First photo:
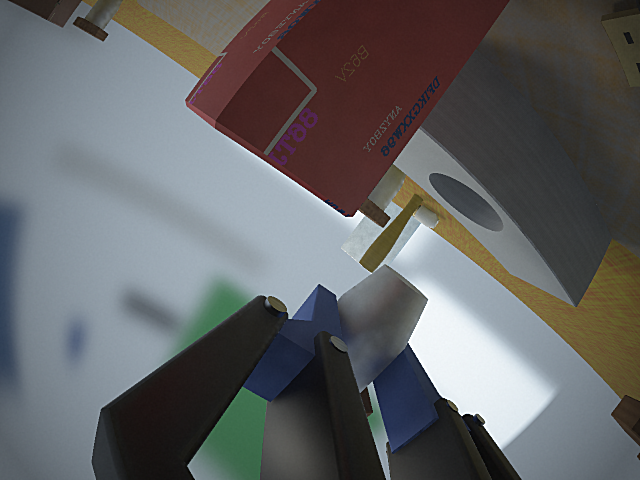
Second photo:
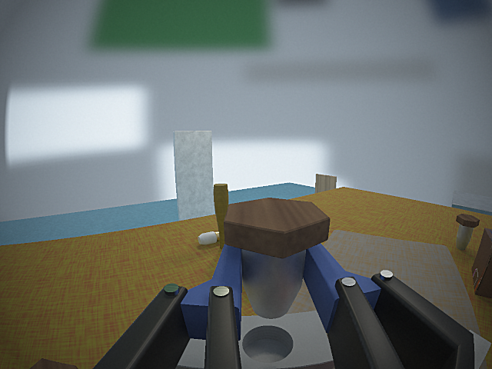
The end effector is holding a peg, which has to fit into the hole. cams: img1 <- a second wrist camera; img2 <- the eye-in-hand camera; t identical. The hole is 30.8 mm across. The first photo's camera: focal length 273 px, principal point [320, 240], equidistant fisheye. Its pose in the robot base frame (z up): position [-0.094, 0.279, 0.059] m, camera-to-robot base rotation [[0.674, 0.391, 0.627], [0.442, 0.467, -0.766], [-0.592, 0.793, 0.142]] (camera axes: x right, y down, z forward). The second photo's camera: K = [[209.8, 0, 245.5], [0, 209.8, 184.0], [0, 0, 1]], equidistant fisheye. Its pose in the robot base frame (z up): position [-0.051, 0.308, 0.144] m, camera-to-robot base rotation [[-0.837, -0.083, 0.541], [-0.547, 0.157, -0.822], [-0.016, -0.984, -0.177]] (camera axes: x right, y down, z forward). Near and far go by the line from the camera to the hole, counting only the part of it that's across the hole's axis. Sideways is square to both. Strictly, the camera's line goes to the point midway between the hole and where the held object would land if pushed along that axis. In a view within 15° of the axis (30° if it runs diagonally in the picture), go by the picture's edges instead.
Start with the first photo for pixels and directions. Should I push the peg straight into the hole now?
Yes. It's lined up and straight, so slide it straight in.
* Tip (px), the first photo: [406, 281]
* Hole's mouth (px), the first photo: [465, 203]
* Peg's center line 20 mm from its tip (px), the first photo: [368, 326]
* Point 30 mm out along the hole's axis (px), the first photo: [412, 275]
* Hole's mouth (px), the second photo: [267, 342]
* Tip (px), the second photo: [270, 306]
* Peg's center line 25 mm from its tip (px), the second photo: [273, 267]
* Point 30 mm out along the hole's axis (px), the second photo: [270, 310]
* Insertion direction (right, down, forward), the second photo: [0.02, 0.98, 0.18]
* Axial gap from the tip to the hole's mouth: 33 mm
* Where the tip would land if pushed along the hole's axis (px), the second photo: [268, 342]
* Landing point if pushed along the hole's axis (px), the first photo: [464, 202]

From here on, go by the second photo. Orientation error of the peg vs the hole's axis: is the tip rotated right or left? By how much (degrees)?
0.0°
